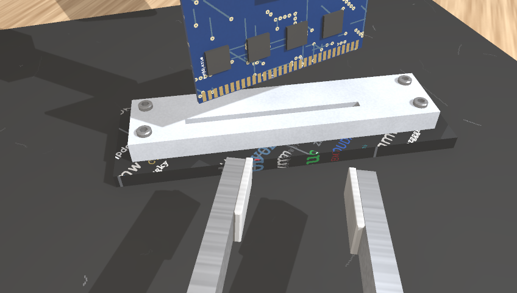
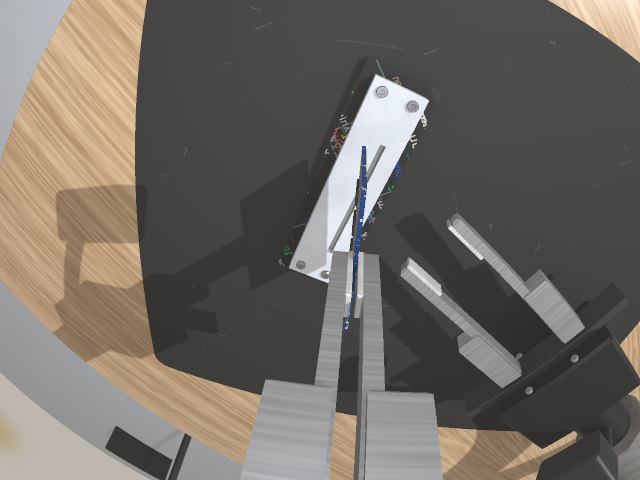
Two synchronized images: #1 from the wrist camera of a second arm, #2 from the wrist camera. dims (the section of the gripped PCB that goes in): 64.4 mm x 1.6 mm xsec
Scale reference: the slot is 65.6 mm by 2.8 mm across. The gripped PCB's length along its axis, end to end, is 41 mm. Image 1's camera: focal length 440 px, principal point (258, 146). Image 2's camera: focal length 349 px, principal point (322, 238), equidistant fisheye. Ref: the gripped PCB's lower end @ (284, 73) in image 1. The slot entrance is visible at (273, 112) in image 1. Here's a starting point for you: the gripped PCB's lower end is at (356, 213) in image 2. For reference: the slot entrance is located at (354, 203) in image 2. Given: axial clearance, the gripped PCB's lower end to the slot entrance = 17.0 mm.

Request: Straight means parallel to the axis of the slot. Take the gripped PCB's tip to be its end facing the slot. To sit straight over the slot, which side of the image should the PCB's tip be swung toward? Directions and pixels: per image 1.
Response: Left
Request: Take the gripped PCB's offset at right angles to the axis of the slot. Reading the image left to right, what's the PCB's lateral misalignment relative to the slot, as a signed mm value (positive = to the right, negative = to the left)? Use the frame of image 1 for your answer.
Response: +3.4 mm
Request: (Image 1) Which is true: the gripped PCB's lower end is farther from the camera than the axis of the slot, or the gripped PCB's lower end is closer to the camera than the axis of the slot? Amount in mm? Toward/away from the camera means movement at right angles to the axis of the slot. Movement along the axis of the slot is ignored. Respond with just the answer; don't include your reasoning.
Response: 0.4 mm farther
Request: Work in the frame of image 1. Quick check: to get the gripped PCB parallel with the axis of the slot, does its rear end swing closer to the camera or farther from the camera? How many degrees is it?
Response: 1 degree farther
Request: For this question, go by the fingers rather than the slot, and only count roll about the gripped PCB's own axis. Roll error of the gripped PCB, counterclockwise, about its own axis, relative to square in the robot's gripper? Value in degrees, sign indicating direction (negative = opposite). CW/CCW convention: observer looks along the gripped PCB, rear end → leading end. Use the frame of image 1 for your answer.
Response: 0
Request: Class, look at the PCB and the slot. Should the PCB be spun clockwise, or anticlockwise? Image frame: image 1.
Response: clockwise
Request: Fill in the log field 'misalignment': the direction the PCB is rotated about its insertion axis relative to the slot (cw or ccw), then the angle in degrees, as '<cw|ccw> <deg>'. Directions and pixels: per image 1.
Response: ccw 19
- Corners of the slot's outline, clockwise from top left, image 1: (185, 119), (357, 101), (360, 106), (185, 124)
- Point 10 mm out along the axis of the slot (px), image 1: (274, 90)
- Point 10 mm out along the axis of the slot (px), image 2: (353, 212)
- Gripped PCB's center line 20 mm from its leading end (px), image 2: (355, 239)
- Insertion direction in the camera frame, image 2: [0.10, -0.53, 0.84]
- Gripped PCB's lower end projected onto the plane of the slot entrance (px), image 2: (357, 197)
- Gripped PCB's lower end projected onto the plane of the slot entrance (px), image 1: (283, 112)
